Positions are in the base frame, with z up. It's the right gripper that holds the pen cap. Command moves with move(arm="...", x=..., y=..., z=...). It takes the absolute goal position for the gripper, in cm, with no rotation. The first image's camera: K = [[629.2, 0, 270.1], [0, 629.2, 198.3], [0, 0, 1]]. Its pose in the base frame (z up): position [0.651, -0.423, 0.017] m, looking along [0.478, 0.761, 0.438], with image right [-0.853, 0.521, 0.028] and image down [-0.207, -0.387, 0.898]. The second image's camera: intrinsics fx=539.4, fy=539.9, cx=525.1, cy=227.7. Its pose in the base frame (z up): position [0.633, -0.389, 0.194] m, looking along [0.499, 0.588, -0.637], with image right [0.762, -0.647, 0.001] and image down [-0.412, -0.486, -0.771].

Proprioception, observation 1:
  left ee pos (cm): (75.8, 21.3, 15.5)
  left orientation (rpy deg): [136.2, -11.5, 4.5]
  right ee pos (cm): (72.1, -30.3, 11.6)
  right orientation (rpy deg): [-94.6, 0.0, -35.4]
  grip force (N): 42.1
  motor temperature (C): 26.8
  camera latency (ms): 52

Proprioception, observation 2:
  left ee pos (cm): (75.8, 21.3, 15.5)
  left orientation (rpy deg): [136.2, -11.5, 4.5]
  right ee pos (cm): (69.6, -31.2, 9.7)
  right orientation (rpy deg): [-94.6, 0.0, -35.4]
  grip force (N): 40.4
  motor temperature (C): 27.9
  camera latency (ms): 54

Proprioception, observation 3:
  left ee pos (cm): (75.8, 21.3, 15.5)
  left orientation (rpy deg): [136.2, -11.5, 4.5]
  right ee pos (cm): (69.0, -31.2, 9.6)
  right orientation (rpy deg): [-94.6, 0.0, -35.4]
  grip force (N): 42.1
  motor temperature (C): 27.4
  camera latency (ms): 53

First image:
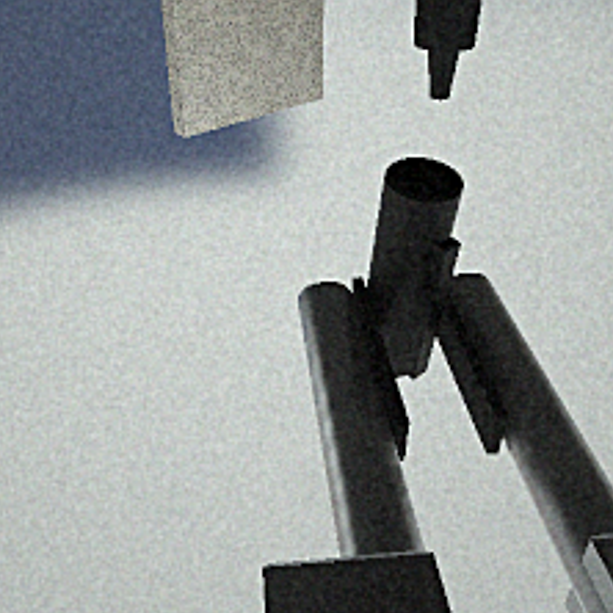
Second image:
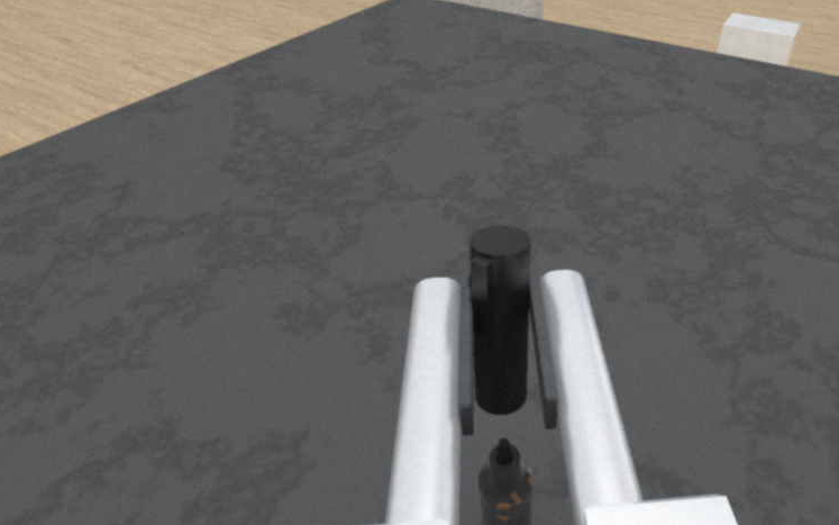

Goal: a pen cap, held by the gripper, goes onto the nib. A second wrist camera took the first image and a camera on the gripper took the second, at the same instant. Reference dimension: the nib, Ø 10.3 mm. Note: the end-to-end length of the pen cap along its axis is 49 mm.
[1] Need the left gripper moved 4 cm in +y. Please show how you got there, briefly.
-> Now at (75.8, 21.3, 15.5)
Move by (0.0, 4.0, 0.0)
x: 75.8 + 0.0 = 75.8
y: 21.3 + 4.0 = 25.3
z: 15.5 + 0.0 = 15.5
=> move(arm="left", x=75.8, y=25.3, z=15.5)
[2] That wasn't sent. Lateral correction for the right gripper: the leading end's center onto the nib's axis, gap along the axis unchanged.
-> move(arm="right", x=68.7, y=-31.6, z=9.6)
